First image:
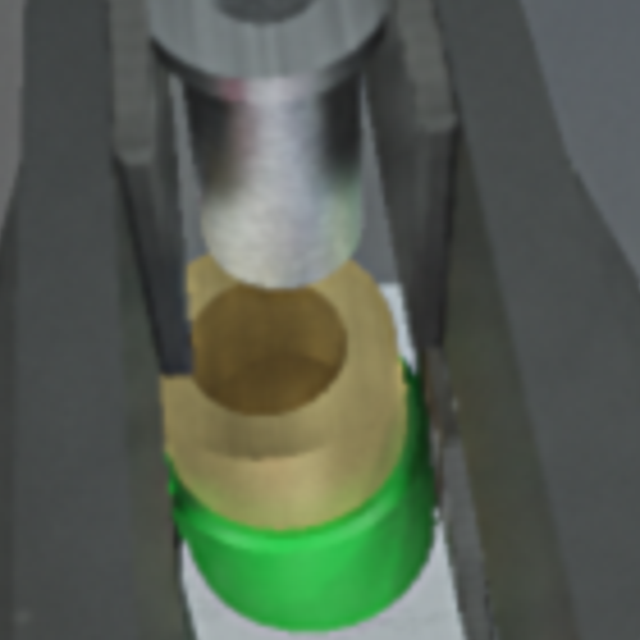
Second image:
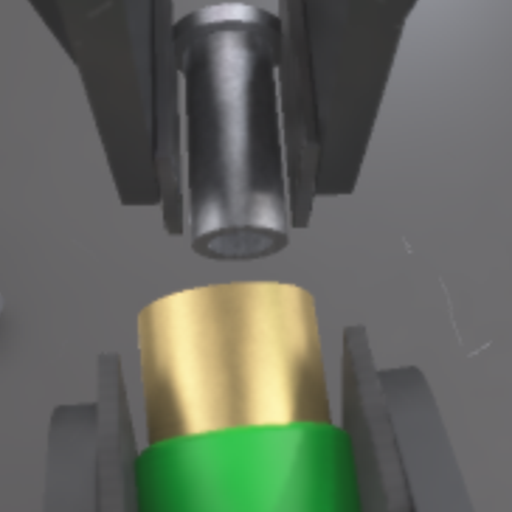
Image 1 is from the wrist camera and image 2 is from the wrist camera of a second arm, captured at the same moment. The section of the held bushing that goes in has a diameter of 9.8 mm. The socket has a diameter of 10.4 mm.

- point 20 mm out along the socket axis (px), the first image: (227, 190)
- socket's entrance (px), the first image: (266, 346)
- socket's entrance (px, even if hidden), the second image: (225, 312)
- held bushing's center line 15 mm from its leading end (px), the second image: (232, 113)
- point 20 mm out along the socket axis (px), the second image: (203, 125)
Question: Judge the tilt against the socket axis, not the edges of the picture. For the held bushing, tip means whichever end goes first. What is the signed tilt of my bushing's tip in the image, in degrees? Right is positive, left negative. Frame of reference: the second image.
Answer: -4°
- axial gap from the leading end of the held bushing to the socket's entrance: 8 mm
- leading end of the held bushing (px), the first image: (282, 220)
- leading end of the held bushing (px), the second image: (240, 243)
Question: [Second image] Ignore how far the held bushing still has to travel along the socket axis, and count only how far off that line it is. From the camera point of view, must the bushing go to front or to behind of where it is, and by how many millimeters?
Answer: To front, 5 mm
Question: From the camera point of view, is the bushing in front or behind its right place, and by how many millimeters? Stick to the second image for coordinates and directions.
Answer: Behind, 5 mm
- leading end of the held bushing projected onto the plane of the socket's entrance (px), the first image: (295, 283)
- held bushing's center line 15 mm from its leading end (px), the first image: (272, 84)
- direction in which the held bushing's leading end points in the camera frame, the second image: [0.04, 0.85, -0.53]
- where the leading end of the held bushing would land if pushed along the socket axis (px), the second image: (250, 322)
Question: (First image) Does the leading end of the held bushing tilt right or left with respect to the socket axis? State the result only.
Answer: left
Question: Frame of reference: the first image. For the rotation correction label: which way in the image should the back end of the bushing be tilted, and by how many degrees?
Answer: Left, 4°
